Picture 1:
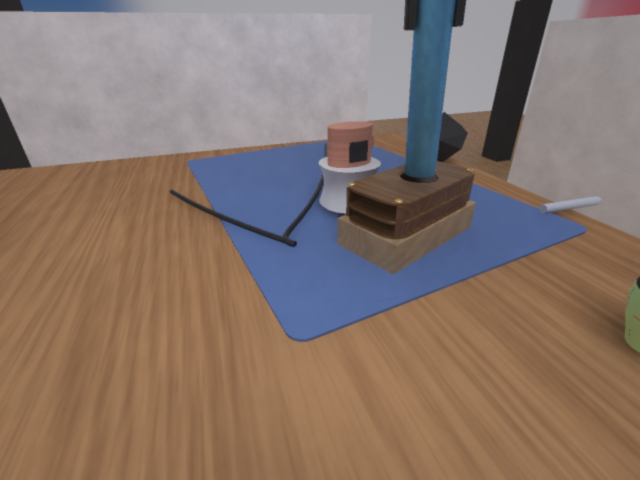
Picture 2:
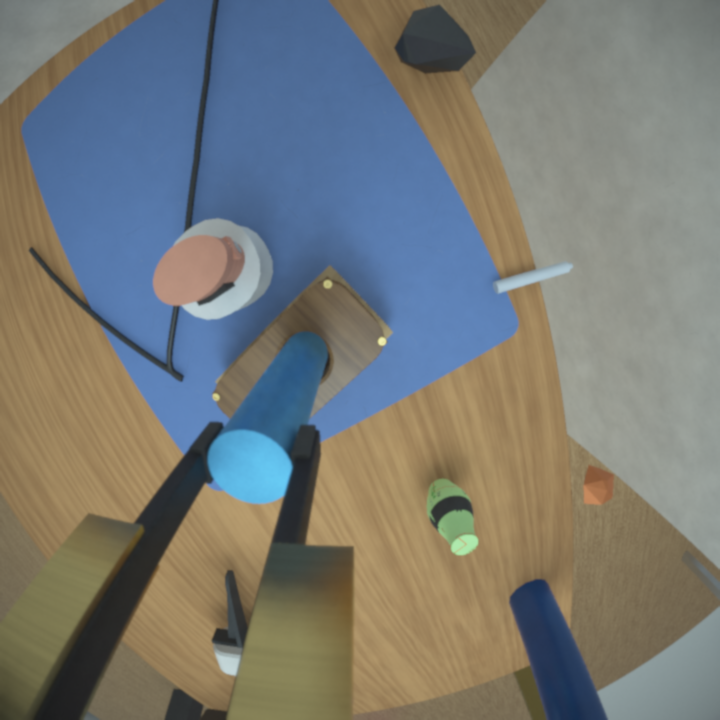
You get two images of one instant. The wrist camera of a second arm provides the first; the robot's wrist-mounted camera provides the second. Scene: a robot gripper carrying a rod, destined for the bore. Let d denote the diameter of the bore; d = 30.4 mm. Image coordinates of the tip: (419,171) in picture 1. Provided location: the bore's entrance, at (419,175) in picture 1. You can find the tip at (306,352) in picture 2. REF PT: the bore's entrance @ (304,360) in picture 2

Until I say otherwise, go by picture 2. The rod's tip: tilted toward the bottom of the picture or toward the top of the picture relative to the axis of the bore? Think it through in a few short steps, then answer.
Tip at (306,352)
50 mm back along its center line: (290,383)
If it were straight, that would be at (295,379)
The difference has a component of 4.7 px toward the bottom of the picture
At about 2.17 px/mm, that's 4.7 / 2.17 = 2.2 mm
Its tail end leans asin(2.2 / 50) = 3° that way, so its tip points toward the top of the picture
So: up

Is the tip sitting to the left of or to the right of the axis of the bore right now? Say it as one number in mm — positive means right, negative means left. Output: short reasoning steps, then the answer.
Tip at (306,352), bore at (304,360)
Gap along the axis ≈ 1.6 mm
Pushed straight in, it lands at (306,352)
Its miss has a component of 2.4 px right
Scale that way ≈ 1.73 px/mm
Offset = 2.4 / 1.73 = 1.4 mm
So: 1.4

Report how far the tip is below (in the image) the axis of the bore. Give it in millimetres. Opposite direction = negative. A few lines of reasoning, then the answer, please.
Tip at (306,352), bore at (304,360)
Gap along the axis ≈ 1.6 mm
Pushed straight in, it lands at (306,352)
Its miss has a component of 8.8 px toward the top of the picture
Scale that way ≈ 1.69 px/mm
Offset = 8.8 / 1.69 = 5.2 mm
So: -5.2
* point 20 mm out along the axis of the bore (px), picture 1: (422,151)
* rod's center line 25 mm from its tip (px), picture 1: (422,141)
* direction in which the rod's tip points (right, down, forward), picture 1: [0.07, 0.85, 0.53]
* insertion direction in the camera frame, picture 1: [0.02, 0.87, 0.50]
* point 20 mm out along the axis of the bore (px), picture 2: (300,370)
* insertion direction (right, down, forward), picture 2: [-0.05, -0.25, 0.97]
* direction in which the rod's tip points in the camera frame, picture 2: [0.00, -0.29, 0.96]
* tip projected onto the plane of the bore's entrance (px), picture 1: (419,173)
